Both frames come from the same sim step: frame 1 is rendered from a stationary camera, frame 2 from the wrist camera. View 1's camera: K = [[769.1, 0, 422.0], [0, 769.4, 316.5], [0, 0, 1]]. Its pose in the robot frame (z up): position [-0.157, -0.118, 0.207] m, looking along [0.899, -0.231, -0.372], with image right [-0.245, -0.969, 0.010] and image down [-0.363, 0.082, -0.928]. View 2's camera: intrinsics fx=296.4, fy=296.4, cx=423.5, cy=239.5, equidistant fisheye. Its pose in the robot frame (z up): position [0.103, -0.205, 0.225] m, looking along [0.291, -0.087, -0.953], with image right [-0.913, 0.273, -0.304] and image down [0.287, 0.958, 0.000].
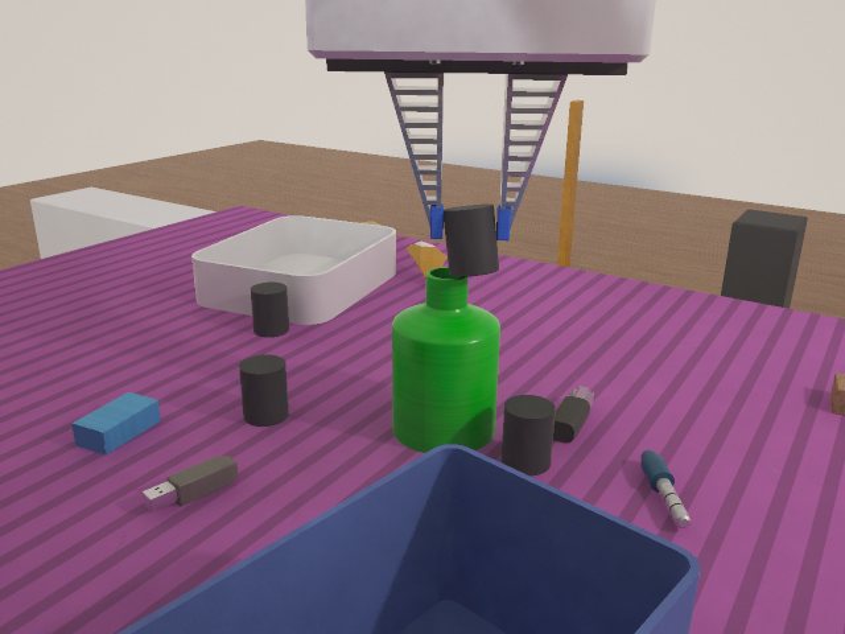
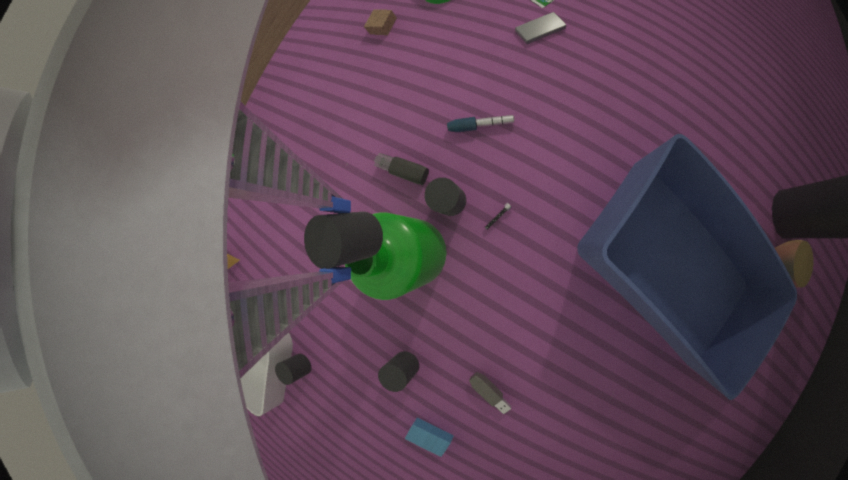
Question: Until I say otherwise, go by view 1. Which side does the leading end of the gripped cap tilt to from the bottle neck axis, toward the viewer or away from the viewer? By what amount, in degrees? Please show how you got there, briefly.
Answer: If it were straight, the gripped cap would be seen about 72° from end-on
It's seen about 81° from end-on
Its rear end leans 81 - 72 = 9° away from the viewer, so its leading end points toward the viewer
Answer: Toward, 9 degrees
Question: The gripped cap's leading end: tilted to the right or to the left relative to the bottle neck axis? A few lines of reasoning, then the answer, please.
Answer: Leading end at [474, 272]
30 mm back along its center line: [468, 209]
If it were straight, that would be at [476, 210]
The difference has a component of 8.1 px to the left
At about 2.15 px/mm, that's 8.1 / 2.15 = 3.8 mm
Its rear end leans asin(3.8 / 30) = 7° that way, so its leading end points to the right
Answer: Right
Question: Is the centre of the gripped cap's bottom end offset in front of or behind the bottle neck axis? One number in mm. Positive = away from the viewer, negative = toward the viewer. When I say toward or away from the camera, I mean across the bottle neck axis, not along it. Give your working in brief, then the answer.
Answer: View 1: leading end at [474, 272], bottle neck at [447, 273]
View 2: leading end at [364, 234], bottle neck at [359, 259]
Let g be the gap along the axis, d the offset away from view 1's camera, and s the offset to the right in view 1
s ≈ 12.9 mm
In view 1 it looks 0.8 mm out along the axis: 0.95 g + 0.32 d - 0.01 s = 0.8
In view 2 it looks -4.2 mm out along the axis: 0.51 g + 0.85 d - 0.12 s = -4.2
Solving: g = 2.5 mm, d = -4.6 mm
Answer: -4.6
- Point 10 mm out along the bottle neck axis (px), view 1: [447, 253]
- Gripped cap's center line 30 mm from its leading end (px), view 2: [322, 242]
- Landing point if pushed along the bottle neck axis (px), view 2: [366, 234]
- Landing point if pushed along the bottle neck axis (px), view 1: [474, 277]
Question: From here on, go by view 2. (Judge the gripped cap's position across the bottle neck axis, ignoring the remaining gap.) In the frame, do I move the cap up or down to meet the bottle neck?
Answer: down
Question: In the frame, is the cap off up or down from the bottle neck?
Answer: up
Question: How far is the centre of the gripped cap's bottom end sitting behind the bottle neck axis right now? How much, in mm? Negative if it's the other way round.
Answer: -5.4
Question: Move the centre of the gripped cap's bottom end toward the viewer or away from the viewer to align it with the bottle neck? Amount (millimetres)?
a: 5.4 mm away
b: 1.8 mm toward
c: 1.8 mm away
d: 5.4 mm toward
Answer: a
